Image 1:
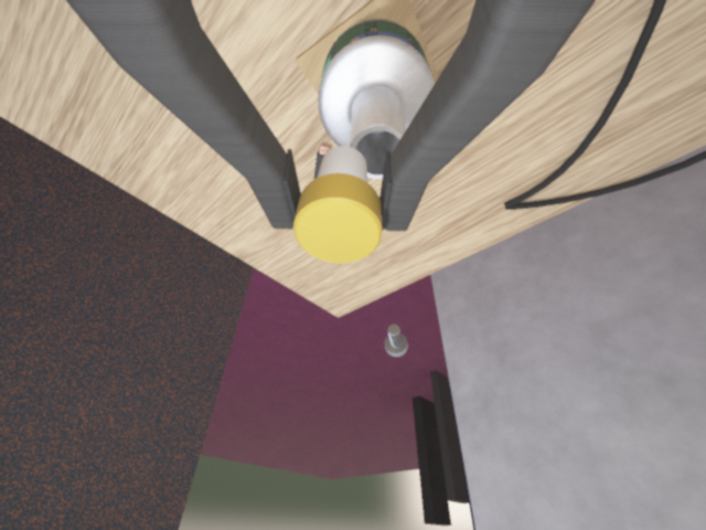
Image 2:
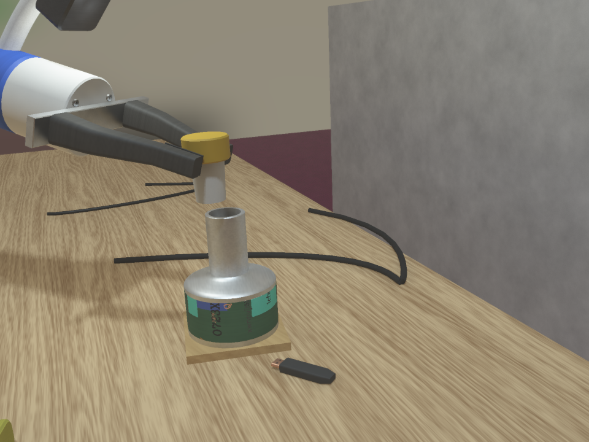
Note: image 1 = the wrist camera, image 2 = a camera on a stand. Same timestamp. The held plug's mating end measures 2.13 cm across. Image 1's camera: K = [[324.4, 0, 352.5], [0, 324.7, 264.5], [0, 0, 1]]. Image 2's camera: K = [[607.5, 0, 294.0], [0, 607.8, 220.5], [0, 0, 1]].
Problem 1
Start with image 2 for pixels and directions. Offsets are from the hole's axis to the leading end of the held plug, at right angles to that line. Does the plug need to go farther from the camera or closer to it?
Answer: Farther from the camera, by 12.9 mm.

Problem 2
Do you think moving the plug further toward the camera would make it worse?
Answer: Yes

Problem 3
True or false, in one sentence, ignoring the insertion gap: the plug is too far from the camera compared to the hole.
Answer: False, it is not too far from the camera.

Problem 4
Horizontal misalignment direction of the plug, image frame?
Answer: left

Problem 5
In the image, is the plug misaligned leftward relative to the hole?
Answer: Yes

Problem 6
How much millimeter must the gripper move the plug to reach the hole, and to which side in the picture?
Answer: 8.3 mm to the right
